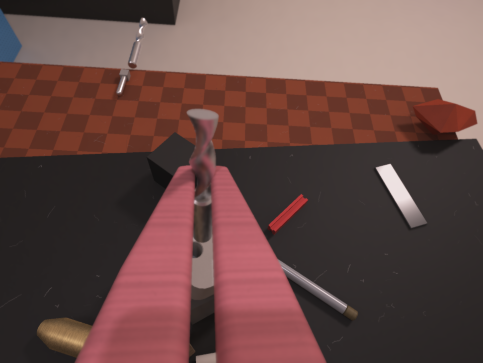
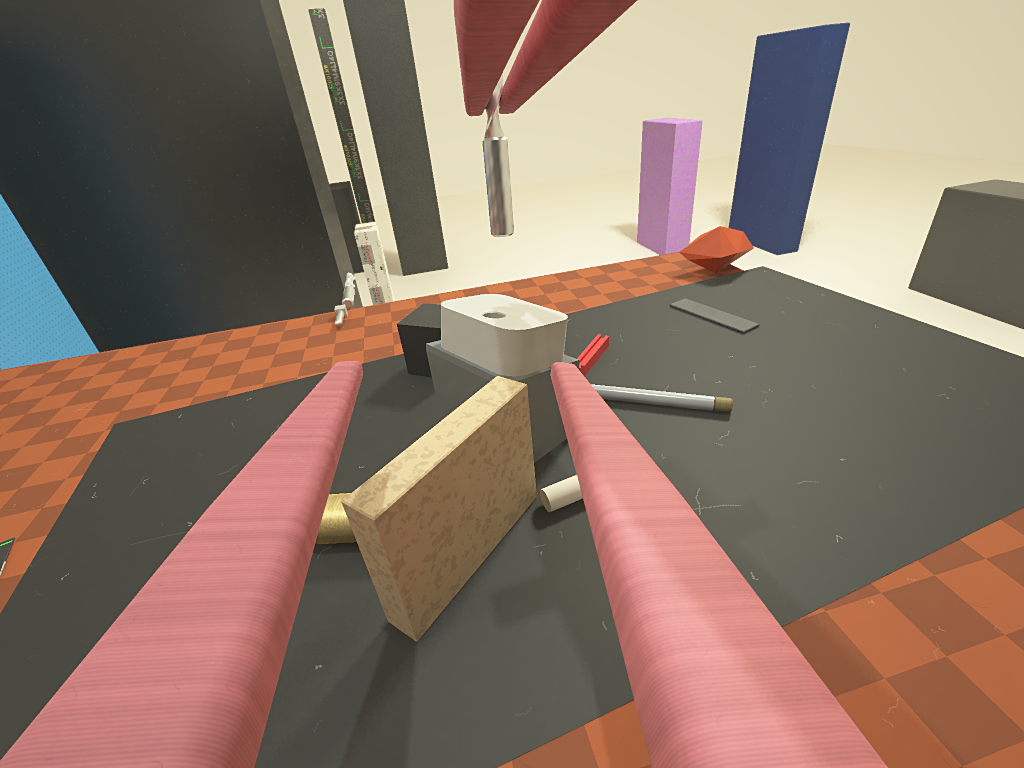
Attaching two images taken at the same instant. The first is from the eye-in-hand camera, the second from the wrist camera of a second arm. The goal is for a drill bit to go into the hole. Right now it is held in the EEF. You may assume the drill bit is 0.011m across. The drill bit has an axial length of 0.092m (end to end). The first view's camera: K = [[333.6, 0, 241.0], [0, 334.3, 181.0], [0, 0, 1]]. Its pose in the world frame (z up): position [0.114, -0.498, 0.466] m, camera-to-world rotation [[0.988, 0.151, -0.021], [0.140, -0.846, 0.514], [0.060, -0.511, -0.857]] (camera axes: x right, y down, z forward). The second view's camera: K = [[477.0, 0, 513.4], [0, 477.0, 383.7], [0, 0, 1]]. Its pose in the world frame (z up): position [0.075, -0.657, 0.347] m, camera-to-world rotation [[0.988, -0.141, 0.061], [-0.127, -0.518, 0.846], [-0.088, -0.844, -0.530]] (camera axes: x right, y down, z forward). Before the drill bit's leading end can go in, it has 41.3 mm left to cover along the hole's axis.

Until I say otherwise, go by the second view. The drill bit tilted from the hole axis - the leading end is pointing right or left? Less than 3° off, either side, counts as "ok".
right

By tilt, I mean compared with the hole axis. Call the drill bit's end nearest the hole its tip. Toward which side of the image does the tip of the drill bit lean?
Right
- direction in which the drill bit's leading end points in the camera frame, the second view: [0.07, 0.89, 0.45]
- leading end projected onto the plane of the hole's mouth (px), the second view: [498, 320]
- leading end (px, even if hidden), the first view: [202, 234]
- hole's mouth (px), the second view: [493, 314]

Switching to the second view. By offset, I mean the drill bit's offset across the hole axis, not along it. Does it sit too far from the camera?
No.
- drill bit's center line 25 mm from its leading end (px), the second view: [498, 177]

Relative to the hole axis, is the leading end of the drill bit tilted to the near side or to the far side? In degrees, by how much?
3° to the far side

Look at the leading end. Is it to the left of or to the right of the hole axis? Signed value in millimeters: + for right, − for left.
3

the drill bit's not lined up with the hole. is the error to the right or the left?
to the right
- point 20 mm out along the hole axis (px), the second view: [495, 276]
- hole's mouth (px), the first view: [194, 249]
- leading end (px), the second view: [502, 235]
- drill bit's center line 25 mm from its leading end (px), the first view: [202, 212]
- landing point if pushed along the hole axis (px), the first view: [193, 263]

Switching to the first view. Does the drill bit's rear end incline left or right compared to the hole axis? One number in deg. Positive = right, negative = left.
-8

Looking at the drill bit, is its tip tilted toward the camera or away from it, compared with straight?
away
